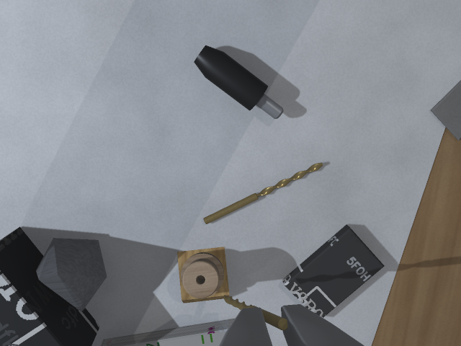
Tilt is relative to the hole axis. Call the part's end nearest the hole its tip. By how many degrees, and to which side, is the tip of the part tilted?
15° to the left

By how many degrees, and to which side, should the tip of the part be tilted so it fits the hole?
15° to the right

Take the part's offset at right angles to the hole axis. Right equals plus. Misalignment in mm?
9.7 mm

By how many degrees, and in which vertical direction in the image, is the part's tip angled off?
2° down

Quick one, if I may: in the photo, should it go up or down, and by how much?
Up, 6.7 mm

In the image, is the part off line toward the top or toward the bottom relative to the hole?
Toward the bottom

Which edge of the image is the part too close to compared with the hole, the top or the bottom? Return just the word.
bottom
